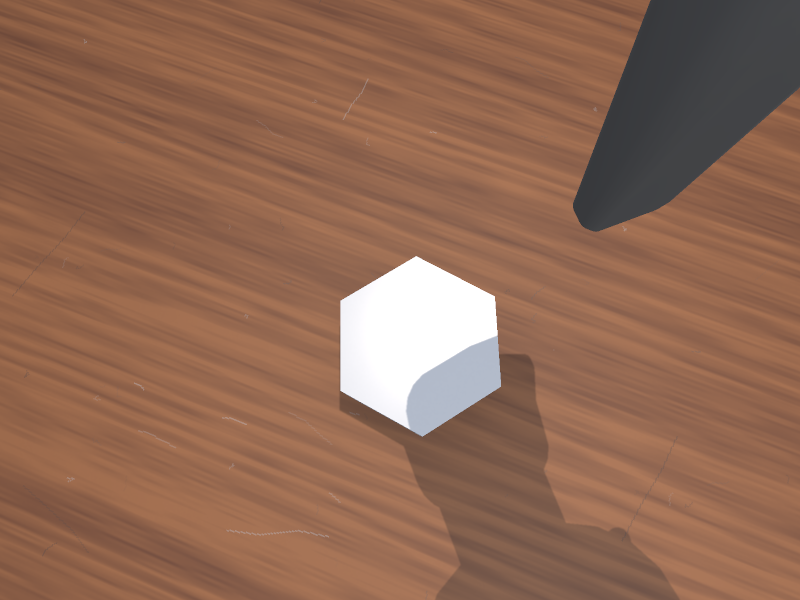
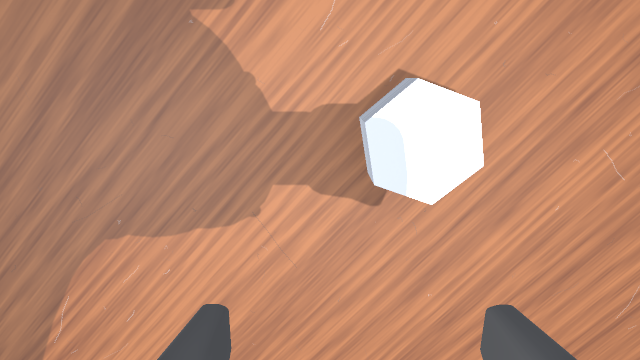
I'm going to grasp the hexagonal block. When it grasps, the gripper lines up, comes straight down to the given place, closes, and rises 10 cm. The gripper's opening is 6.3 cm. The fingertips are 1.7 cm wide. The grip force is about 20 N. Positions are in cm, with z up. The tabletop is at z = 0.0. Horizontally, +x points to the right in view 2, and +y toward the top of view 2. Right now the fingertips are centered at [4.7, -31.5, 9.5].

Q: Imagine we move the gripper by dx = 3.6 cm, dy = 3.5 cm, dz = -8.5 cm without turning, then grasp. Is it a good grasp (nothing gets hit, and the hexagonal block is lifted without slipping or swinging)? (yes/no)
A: yes

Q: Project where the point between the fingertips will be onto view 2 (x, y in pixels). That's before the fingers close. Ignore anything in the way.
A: [420, 136]
